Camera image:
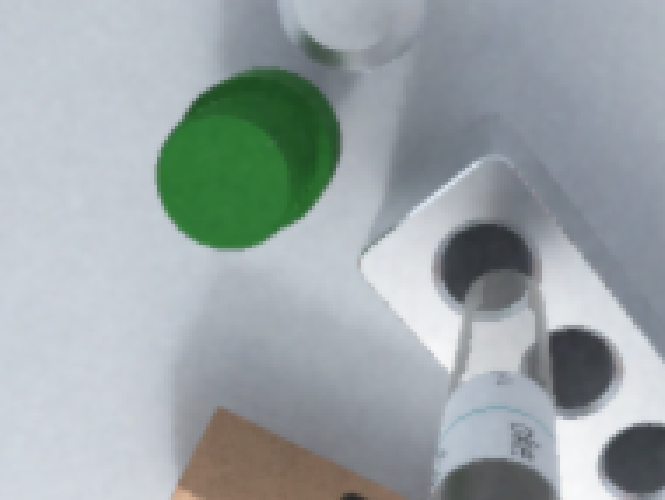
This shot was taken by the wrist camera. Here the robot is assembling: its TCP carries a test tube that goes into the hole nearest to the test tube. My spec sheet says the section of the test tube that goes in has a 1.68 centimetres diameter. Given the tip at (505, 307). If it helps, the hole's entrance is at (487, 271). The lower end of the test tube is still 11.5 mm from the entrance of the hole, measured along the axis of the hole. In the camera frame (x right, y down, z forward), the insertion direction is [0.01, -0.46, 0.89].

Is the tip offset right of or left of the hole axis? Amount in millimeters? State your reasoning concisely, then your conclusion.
Tip at (505, 307), hole at (487, 271)
Gap along the axis ≈ 11.5 mm
Pushed straight in, it lands at (504, 286)
Its miss has a component of 16.8 px right
Scale that way ≈ 4.64 px/mm
Offset = 16.8 / 4.64 = 3.6 mm
=> Right, 3.6 mm

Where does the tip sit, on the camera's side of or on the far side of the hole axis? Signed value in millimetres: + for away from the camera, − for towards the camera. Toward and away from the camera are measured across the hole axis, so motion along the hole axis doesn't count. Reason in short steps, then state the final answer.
Tip at (505, 307), hole at (487, 271)
Gap along the axis ≈ 11.5 mm
Pushed straight in, it lands at (504, 286)
Its miss has a component of 15.8 px away from the camera
Scale that way ≈ 4.31 px/mm
Offset = 15.8 / 4.31 = 3.7 mm
=> +3.7

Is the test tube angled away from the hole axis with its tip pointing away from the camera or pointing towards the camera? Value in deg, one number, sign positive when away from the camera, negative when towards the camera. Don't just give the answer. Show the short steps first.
Tip at (505, 307)
50 mm back along its center line: (500, 413)
If it were straight, that would be at (509, 433)
The difference has a component of 19.3 px towards the camera
At about 5.62 px/mm, that's 19.3 / 5.62 = 3.4 mm
Its rear end leans asin(3.4 / 50) = 4° that way, so its tip points away from the camera
=> +4
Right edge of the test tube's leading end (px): (541, 307)
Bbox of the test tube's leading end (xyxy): [468, 272, 541, 341]
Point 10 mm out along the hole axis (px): (487, 288)
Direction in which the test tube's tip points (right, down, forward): [0.04, -0.40, 0.91]
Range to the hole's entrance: 19.1 cm
